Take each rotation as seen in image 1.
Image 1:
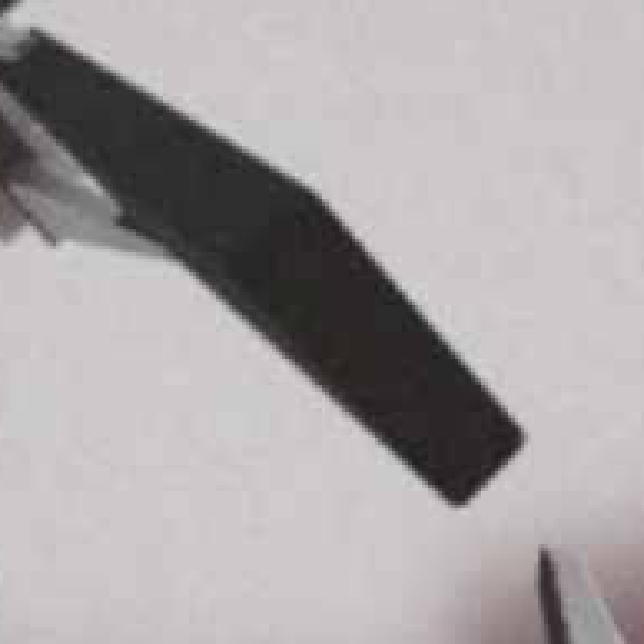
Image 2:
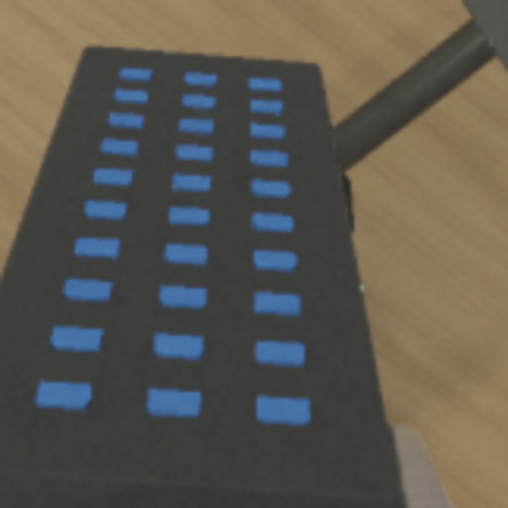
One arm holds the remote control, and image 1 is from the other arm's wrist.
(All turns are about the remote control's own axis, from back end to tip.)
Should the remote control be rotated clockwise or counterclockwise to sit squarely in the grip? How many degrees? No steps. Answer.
Clockwise, 5°
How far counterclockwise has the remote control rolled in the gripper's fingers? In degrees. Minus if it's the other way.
5
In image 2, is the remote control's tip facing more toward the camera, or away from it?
Away
